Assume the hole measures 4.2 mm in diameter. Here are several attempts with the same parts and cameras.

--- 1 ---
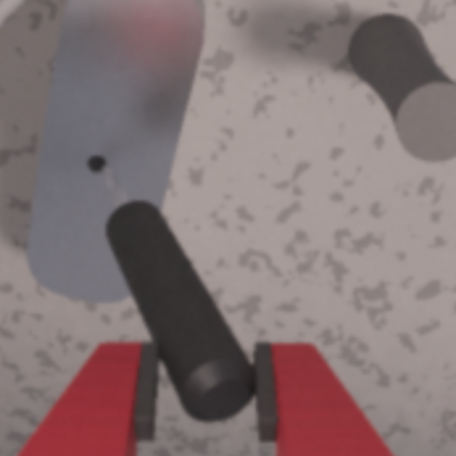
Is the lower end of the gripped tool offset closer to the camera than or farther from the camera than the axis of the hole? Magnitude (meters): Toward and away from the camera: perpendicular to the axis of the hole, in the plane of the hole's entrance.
0.0008 m closer
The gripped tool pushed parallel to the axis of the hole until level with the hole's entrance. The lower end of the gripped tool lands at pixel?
(104, 162)

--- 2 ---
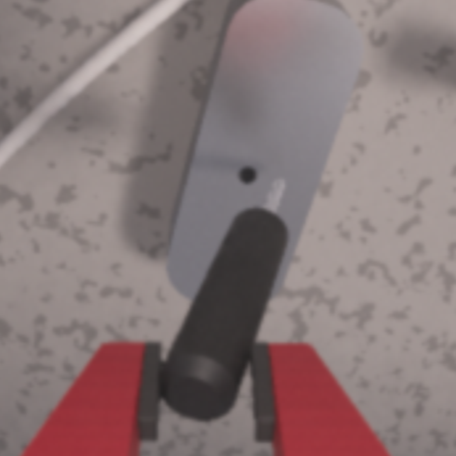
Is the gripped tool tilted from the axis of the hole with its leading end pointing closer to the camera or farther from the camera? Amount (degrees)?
5° farther
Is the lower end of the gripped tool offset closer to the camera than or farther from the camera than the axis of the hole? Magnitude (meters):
0.0001 m closer
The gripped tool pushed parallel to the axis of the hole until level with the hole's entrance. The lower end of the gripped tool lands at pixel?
(280, 170)

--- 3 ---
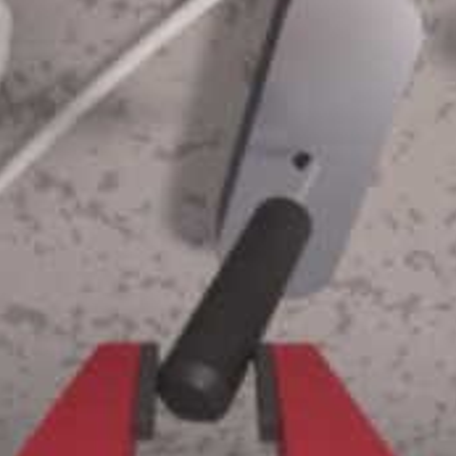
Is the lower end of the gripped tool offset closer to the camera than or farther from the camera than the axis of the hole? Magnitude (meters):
0.0009 m closer
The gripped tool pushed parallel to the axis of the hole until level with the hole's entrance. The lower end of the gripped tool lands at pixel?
(314, 153)

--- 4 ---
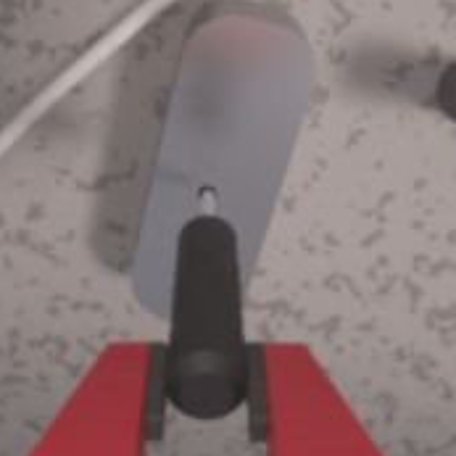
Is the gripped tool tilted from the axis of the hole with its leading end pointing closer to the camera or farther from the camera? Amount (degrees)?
6° farther
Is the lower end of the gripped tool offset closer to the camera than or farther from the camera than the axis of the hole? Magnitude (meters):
0.0028 m closer
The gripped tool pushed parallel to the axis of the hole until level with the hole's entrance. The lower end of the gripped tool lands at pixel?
(207, 182)

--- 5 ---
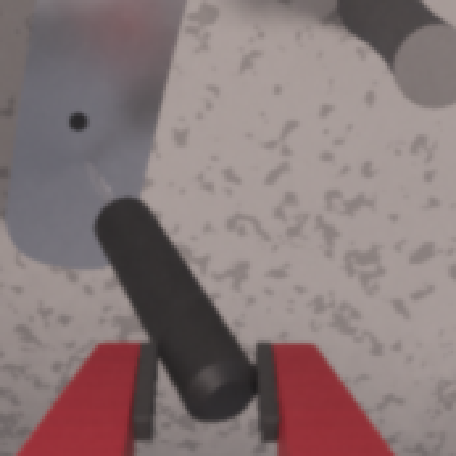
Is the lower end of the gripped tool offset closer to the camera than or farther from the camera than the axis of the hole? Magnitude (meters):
0.0081 m farther
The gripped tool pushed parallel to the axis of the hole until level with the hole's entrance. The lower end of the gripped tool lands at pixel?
(87, 160)

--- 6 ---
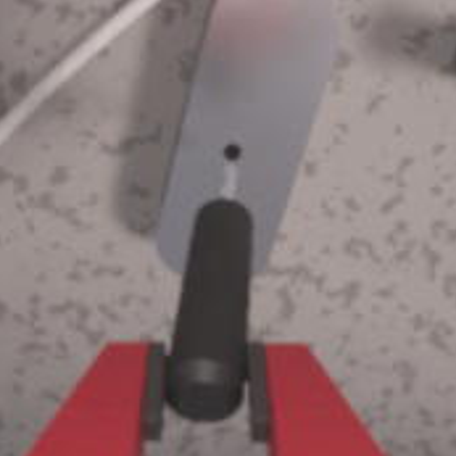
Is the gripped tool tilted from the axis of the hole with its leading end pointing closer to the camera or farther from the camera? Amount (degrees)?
1° farther
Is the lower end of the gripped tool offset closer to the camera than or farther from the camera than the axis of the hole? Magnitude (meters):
0.0021 m closer
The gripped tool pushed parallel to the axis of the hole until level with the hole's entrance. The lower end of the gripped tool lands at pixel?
(229, 143)

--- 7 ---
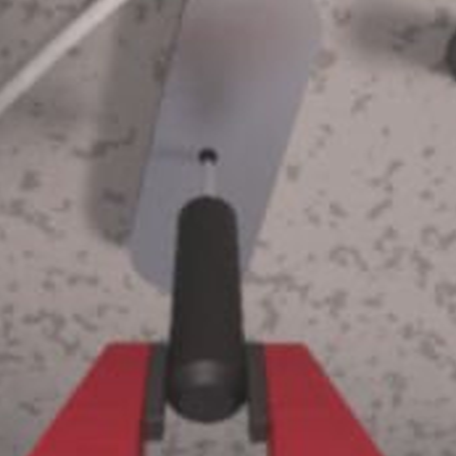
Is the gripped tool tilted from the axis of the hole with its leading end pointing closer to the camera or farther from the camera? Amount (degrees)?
0°
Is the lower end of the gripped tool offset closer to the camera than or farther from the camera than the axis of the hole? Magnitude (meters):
0.0000 m
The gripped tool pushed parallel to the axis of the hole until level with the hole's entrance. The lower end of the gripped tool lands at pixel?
(207, 157)

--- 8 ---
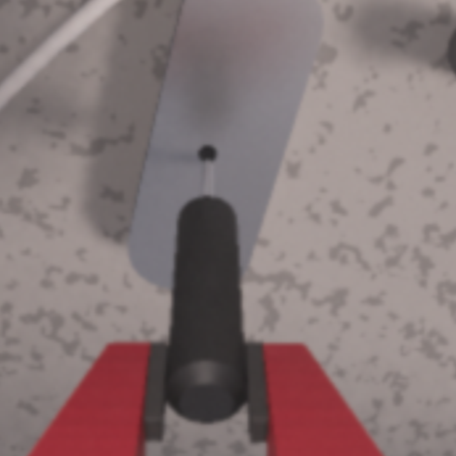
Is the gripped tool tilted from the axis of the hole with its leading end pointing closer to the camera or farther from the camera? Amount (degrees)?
0°
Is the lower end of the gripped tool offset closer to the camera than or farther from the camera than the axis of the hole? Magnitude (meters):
0.0013 m farther
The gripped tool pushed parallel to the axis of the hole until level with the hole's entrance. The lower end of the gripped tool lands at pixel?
(207, 159)
